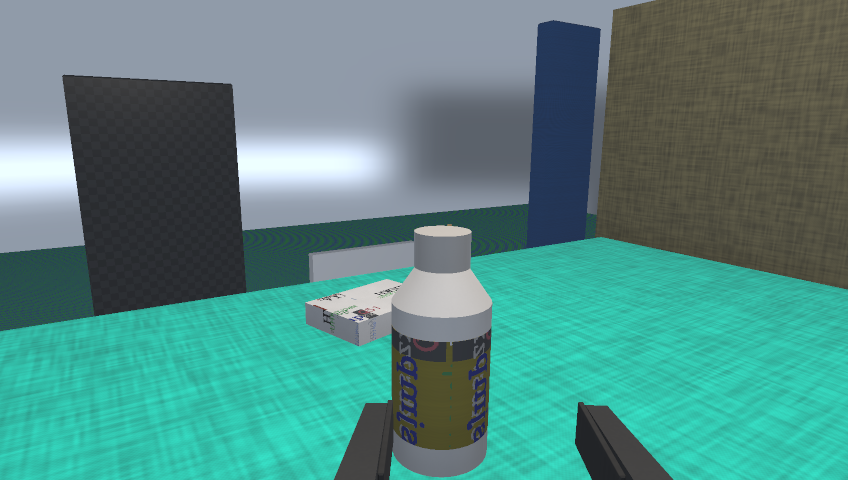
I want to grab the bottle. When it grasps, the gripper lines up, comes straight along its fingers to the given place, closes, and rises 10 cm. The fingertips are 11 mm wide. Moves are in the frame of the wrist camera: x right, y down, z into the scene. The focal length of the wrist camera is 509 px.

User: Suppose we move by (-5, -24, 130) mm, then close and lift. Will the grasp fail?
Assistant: Yes.
